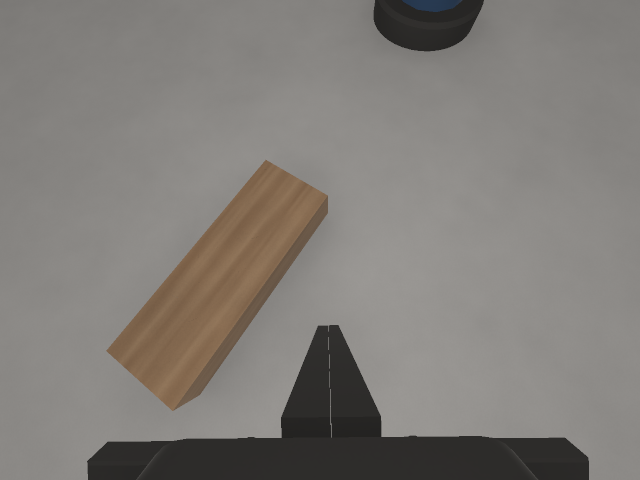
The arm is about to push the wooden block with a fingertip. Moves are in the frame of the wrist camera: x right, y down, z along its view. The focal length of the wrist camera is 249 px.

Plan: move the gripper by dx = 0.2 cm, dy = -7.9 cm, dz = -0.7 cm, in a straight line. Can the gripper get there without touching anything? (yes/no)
yes

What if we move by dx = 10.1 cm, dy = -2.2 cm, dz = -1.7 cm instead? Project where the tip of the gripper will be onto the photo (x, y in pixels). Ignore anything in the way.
(532, 303)
